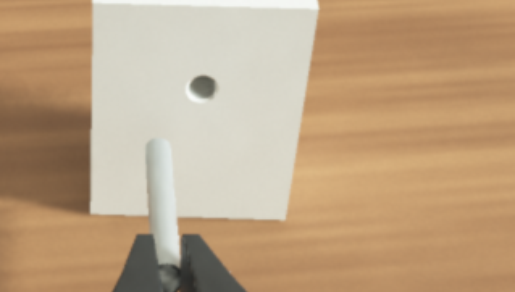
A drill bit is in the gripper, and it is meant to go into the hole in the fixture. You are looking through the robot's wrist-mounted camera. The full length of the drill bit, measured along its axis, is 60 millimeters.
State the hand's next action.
Swing the drill bit's tail end 2° to the left, pivoting on its leading end. Move the drill bit 0.67 cm to the right and 0.71 cm nearer to the camera. Then guide it straight in.
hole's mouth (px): [202, 88]
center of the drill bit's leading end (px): [157, 146]
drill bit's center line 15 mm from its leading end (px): [162, 214]
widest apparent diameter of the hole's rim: 28 px
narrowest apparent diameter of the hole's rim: 23 px
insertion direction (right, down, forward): [0.04, -0.66, 0.75]
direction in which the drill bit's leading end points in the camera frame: [0.00, -0.67, 0.74]
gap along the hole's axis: 0.38 cm
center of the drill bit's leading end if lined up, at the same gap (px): [203, 103]
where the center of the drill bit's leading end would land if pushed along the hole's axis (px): [157, 131]
